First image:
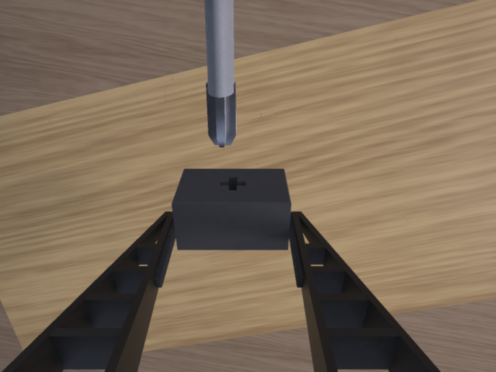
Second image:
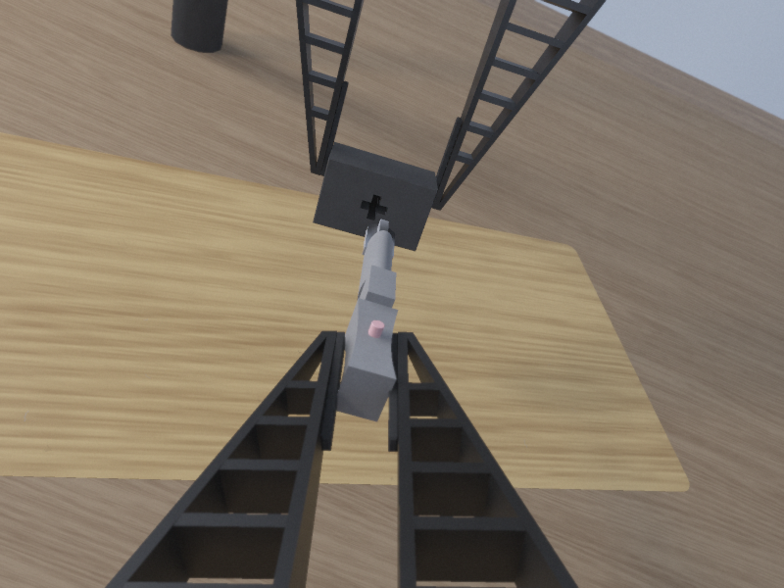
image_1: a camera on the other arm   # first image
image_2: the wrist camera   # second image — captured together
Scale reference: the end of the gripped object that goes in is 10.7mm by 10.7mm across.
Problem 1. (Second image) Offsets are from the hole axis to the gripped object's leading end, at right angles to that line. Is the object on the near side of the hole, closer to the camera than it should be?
No
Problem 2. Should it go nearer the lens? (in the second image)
Yes
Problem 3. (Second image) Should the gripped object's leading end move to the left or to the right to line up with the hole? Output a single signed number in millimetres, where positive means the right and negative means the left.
-3.5
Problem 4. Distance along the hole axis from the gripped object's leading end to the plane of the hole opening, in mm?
17.6 mm
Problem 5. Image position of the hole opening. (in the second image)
(374, 207)
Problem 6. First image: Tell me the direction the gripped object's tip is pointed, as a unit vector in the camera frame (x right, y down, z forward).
[-0.01, 0.87, 0.49]
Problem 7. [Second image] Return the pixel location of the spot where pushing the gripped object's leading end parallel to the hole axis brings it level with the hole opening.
(382, 210)
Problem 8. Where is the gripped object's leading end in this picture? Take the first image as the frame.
(222, 144)
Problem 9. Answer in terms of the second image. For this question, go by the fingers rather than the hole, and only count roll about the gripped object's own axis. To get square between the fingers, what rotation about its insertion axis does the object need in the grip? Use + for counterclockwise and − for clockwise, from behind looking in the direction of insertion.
18.0°
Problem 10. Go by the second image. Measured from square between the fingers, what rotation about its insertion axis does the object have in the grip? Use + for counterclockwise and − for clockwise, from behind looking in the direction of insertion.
-18.0°
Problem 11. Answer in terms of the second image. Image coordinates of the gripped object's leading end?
(380, 227)
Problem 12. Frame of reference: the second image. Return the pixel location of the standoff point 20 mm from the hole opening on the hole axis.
(371, 227)
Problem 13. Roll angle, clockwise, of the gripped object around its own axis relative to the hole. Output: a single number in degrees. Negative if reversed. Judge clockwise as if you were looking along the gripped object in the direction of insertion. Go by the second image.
+1.9
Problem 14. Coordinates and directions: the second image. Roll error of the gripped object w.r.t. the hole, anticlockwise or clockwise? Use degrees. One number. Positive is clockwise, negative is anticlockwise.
+1.9
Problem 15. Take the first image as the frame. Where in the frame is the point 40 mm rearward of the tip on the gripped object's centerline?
(219, 34)
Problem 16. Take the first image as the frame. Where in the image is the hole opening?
(232, 183)
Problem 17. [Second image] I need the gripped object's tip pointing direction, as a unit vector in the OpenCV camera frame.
[0.03, -0.51, 0.86]
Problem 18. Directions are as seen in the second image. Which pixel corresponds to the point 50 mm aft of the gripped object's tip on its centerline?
(373, 293)
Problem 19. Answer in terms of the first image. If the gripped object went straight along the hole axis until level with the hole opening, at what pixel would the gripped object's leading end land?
(224, 183)
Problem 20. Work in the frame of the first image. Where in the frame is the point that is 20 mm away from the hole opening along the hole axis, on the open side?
(231, 138)
